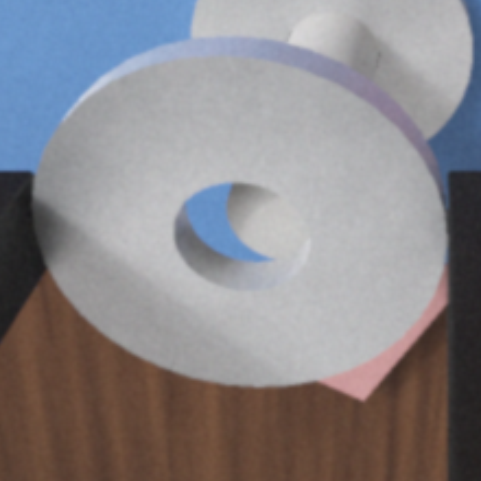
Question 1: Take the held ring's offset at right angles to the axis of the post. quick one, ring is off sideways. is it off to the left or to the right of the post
to the left
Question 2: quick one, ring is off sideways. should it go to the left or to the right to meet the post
to the right
